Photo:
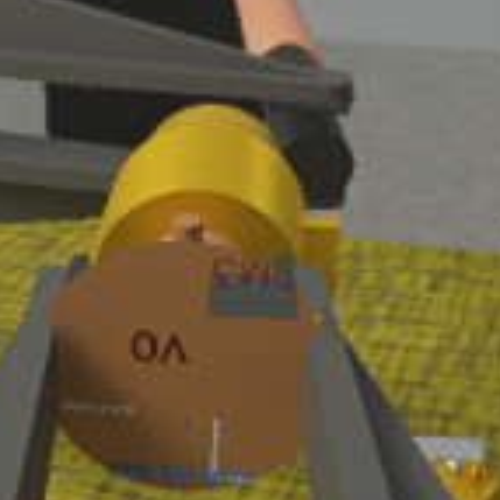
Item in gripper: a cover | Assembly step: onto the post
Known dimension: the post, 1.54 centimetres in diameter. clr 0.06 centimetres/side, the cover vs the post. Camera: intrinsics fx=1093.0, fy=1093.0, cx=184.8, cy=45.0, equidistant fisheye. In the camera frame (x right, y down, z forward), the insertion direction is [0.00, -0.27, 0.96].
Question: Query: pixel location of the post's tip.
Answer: (316, 167)
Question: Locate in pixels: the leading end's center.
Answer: (213, 172)
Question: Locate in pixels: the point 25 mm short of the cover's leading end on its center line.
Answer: (204, 231)
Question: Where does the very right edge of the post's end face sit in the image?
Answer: (353, 159)
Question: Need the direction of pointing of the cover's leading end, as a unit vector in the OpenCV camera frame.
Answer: [0.08, -0.26, 0.96]
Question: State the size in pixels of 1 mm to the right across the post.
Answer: 5.0
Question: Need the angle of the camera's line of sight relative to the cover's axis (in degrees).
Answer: 22.2
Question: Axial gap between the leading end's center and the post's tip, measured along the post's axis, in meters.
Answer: 0.0206 m
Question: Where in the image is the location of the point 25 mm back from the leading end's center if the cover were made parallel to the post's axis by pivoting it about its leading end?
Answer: (217, 233)
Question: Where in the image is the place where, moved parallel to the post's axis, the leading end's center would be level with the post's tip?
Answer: (210, 132)
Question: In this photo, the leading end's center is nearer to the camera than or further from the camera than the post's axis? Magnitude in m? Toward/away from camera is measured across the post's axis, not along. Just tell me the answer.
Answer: 0.0115 m nearer
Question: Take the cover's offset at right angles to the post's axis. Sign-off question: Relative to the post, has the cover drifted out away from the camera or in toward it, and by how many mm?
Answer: In toward the camera, 11.5 mm
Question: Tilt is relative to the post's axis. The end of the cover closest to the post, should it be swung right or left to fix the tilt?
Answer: It should be swung left.
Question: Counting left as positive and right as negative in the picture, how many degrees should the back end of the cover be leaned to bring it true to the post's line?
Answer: -4.4°
